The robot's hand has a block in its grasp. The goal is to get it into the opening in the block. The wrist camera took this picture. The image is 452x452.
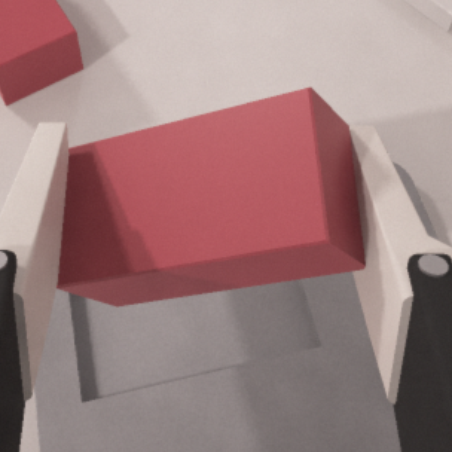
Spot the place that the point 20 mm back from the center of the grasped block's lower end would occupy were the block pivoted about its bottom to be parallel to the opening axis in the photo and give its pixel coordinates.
[235, 174]
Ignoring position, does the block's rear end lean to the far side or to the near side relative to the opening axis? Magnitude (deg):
Near side, 10°
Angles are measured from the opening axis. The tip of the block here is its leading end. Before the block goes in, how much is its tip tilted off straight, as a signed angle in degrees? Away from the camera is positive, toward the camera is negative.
+10°
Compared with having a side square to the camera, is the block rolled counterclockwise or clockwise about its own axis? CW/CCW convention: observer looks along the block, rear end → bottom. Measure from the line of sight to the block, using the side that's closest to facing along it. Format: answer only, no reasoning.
Counterclockwise
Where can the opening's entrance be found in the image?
[189, 304]
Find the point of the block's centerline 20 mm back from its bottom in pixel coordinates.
[185, 193]
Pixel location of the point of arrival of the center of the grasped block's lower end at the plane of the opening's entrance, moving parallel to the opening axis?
[223, 315]
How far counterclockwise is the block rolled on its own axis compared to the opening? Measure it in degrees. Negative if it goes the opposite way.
-13
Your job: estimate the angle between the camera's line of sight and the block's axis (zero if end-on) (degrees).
30°
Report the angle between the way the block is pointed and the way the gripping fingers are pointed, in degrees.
60°
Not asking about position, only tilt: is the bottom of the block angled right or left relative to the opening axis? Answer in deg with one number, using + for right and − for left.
28
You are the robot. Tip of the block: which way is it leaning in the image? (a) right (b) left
a
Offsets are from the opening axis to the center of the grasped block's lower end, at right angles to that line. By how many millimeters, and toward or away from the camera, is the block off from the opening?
3 mm toward the camera.
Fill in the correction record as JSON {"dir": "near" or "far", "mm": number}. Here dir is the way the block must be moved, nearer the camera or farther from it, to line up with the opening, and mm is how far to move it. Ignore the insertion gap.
{"dir": "far", "mm": 3}
